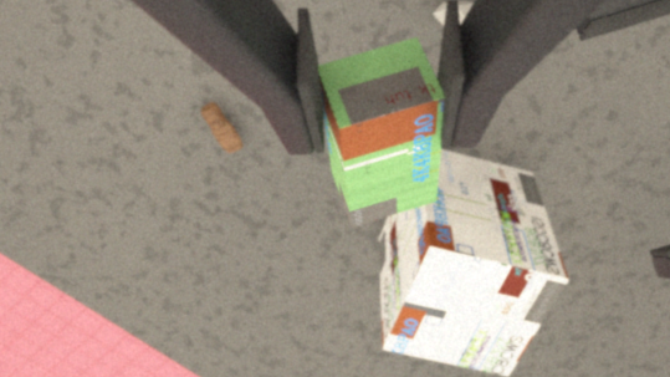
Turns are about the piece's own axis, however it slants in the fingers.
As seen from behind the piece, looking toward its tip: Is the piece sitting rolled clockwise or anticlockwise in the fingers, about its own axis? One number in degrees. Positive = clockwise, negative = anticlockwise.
-17
